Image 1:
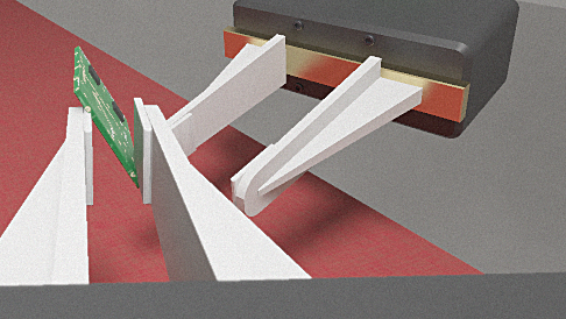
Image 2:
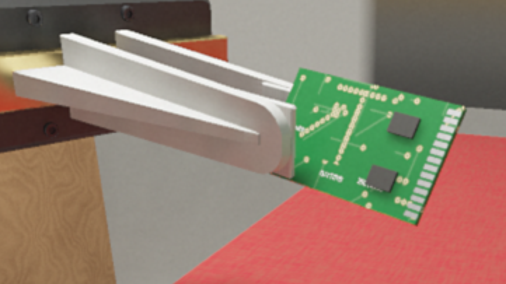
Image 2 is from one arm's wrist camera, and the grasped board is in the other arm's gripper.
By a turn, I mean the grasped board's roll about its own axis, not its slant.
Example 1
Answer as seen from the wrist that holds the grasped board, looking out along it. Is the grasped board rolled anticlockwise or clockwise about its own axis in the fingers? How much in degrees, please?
31° anticlockwise
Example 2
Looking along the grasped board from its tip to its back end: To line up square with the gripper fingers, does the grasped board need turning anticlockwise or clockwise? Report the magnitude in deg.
31° anticlockwise
